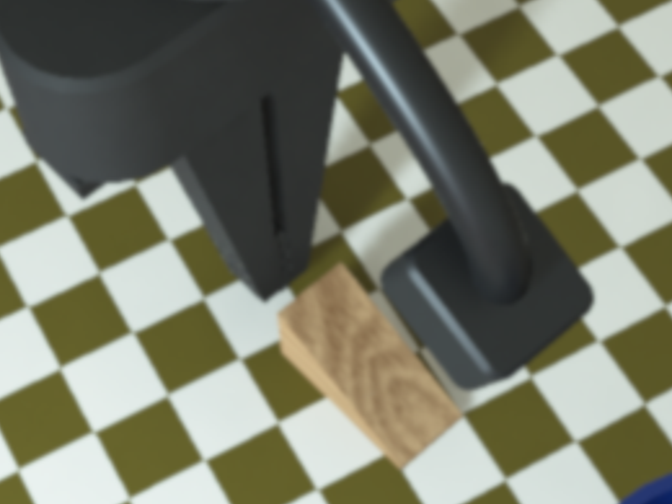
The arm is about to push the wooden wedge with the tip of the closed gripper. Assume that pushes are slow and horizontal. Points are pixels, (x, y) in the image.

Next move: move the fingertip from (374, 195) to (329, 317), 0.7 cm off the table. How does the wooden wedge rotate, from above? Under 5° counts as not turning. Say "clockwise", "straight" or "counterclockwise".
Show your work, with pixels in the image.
In the image, it goes mostly down.
The center of mass is at (354, 356).
The push's line passes left of the center of mass.
Pushing down, left of the center of mass, turns it counterclockwise.
Answer: counterclockwise
